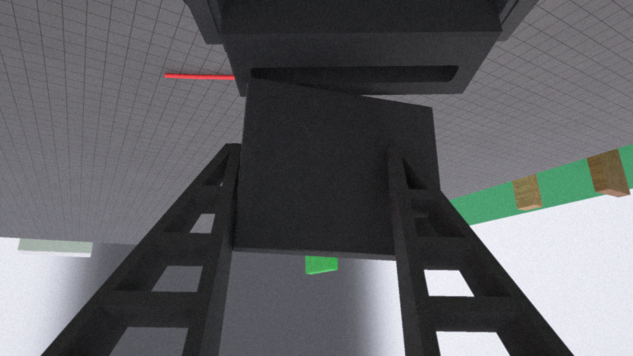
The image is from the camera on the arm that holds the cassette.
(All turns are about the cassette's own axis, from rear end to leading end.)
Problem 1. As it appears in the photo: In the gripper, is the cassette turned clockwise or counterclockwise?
clockwise
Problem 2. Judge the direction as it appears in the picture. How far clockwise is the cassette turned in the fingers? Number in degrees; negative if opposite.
+14
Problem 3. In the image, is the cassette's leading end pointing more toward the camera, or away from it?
away
